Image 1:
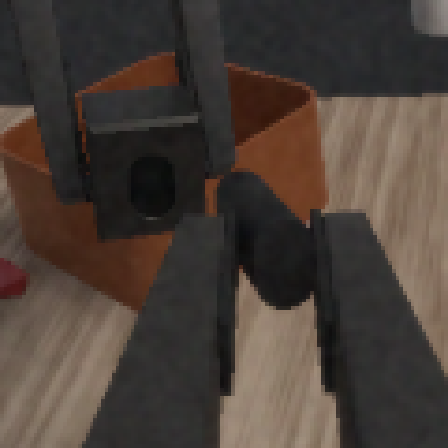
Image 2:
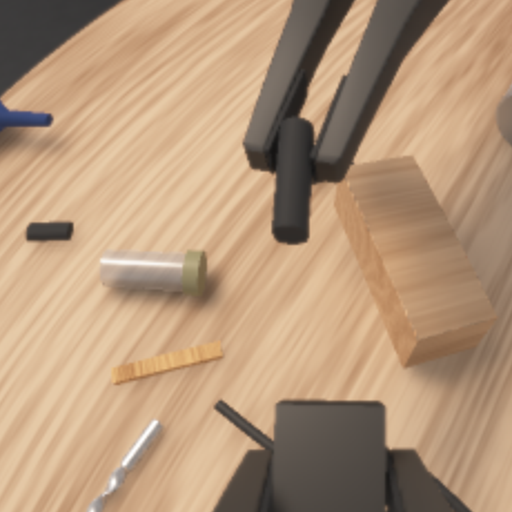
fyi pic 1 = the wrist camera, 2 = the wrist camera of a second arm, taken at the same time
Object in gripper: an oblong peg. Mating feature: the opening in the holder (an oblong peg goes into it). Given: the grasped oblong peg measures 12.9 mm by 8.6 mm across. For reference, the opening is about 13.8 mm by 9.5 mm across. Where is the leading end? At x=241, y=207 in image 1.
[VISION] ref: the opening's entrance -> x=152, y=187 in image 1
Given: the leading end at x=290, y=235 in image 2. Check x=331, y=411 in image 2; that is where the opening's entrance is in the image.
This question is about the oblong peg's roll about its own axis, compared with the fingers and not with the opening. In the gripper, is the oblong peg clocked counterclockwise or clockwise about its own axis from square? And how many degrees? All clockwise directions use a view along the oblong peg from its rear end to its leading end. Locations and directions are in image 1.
Counterclockwise, 1.8 degrees

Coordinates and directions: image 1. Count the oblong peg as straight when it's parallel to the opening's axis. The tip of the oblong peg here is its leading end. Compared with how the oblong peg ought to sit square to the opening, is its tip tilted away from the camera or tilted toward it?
Away from the camera

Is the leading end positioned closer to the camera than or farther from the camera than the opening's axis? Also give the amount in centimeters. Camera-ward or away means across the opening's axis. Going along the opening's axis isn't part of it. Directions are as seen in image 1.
Closer, 0.68 cm

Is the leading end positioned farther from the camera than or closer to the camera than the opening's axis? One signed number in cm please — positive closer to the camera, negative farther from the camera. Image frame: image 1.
0.68
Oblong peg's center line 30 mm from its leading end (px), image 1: x=284, y=264
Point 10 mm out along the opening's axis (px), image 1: x=158, y=204
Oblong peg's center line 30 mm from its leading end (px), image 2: x=297, y=131
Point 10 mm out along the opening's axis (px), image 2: x=332, y=370
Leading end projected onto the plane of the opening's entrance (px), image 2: x=280, y=401
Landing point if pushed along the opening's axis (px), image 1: x=200, y=132

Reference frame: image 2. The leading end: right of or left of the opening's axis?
Left

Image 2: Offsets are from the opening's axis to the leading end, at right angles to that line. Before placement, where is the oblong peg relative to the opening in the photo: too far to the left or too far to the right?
It's too far to the left.
